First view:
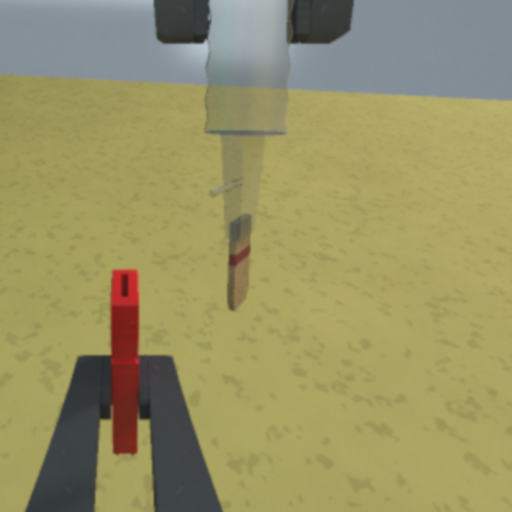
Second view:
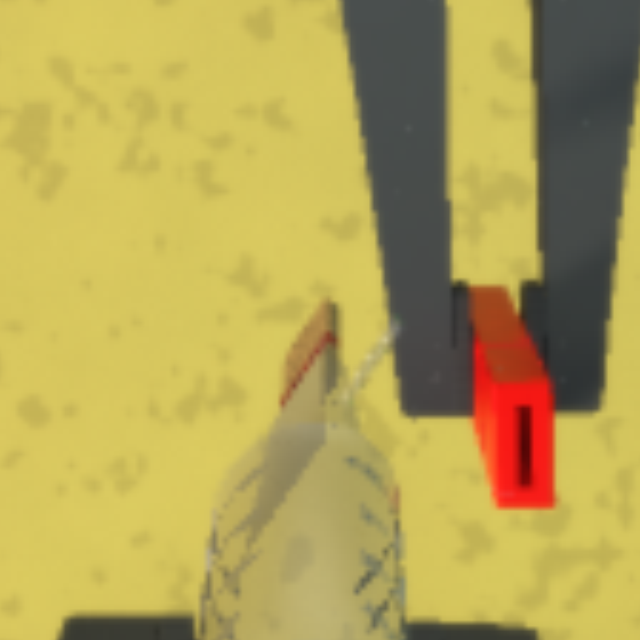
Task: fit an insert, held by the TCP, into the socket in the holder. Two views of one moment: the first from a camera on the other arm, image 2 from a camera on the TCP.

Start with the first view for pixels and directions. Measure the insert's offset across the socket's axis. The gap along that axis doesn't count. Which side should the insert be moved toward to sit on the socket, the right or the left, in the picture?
left
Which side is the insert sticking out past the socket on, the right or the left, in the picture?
right
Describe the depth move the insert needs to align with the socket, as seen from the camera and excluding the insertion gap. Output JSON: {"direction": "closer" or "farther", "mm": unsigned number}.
{"direction": "farther", "mm": 11.4}
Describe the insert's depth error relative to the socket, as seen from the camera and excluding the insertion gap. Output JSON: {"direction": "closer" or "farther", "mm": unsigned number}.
{"direction": "closer", "mm": 11.4}
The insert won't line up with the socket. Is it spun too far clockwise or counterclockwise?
It's spun 34° too far clockwise.
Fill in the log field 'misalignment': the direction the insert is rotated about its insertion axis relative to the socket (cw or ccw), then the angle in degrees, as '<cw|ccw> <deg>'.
cw 34
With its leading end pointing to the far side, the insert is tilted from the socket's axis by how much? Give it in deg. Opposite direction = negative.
-12
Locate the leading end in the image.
x=237, y=304
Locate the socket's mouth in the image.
x=124, y=284
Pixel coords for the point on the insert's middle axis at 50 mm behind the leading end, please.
x=248, y=31
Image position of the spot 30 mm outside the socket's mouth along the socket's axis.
x=124, y=159
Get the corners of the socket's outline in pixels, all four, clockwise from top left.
x=121, y=274, x=128, y=274, x=128, y=296, x=121, y=296
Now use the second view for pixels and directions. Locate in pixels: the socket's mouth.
x=524, y=446
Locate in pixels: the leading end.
x=311, y=324
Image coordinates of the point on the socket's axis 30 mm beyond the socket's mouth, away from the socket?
x=567, y=562
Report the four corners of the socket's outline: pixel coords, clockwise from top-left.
x=515, y=405, x=531, y=405, x=533, y=487, x=517, y=487
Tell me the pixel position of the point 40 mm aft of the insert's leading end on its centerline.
x=303, y=571
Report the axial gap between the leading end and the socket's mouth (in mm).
6.0 mm
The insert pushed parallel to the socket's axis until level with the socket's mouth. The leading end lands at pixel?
x=312, y=310
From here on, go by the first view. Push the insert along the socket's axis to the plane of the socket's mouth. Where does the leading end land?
x=234, y=330
